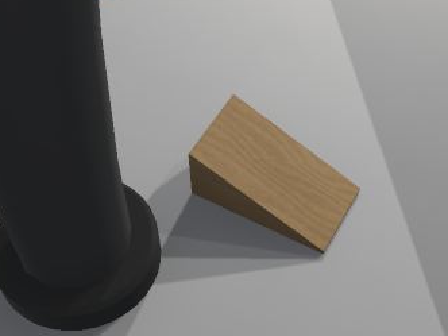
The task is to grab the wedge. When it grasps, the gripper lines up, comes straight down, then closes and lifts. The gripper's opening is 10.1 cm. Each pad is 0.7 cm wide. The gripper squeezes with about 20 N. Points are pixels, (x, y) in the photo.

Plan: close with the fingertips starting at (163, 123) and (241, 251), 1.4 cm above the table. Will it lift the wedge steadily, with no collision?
No
